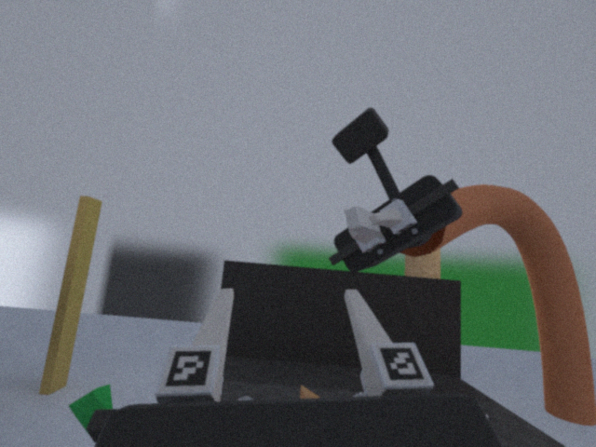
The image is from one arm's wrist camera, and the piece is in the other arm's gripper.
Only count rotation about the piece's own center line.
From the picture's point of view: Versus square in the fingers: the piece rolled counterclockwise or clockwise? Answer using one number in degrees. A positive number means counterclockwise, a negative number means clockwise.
-16
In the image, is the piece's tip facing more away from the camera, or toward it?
toward
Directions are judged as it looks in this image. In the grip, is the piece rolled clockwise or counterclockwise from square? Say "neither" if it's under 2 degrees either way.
clockwise
